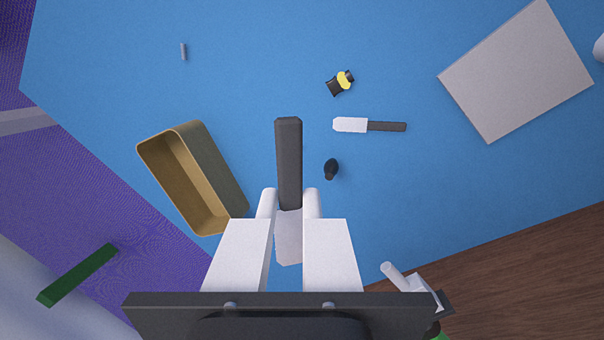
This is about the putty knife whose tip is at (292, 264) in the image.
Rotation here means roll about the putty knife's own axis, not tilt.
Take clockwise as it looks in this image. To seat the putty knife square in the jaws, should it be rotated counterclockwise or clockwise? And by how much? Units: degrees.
13.1° clockwise
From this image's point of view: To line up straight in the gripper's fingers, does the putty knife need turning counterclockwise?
No
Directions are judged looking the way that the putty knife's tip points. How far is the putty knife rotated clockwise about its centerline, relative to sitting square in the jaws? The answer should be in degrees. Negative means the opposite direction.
-13.1
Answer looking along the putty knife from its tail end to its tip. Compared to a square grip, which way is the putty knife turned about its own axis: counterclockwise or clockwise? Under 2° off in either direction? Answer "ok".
Counterclockwise
